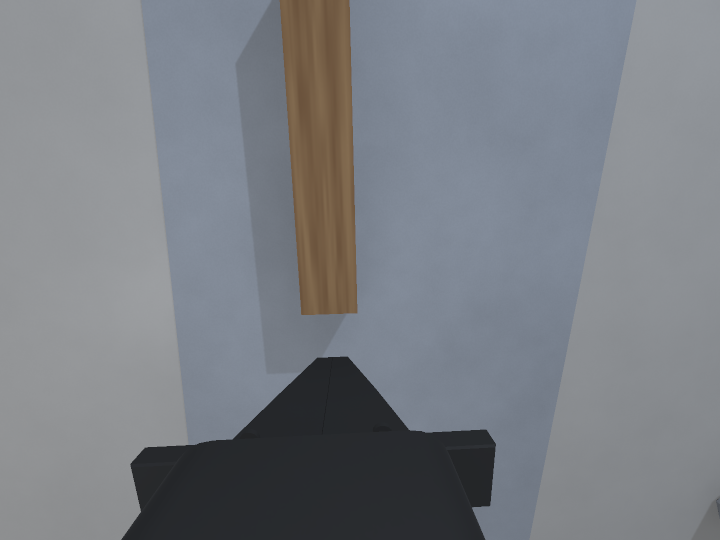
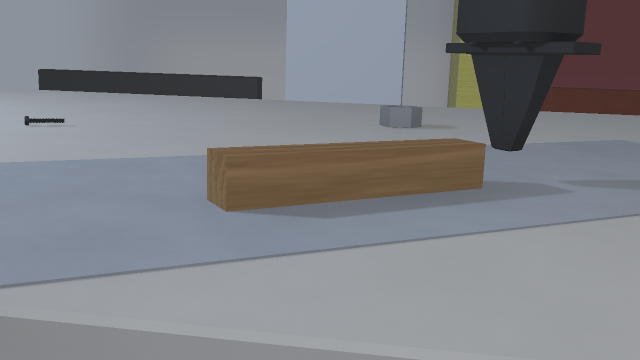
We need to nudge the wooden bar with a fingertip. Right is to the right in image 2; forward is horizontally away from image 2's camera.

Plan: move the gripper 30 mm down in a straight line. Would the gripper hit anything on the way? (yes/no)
yes
